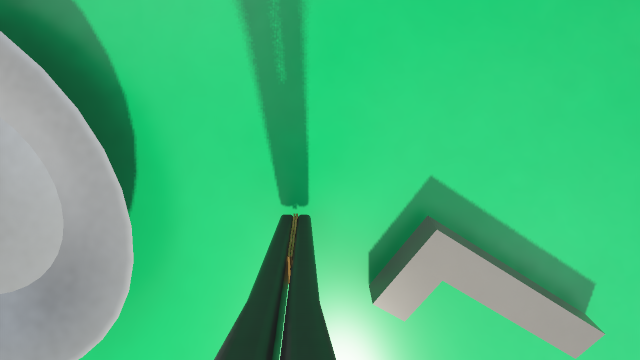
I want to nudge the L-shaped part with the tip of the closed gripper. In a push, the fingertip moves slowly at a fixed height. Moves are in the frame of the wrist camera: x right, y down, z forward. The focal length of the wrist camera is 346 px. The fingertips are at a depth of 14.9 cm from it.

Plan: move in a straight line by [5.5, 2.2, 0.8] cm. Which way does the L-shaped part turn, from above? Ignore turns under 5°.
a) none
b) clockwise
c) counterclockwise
a

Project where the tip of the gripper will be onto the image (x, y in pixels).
[419, 272]

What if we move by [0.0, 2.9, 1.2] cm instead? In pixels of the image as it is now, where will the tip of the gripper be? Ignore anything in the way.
[297, 283]

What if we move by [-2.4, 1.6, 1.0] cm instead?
[245, 257]

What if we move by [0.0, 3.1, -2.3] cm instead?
[291, 317]
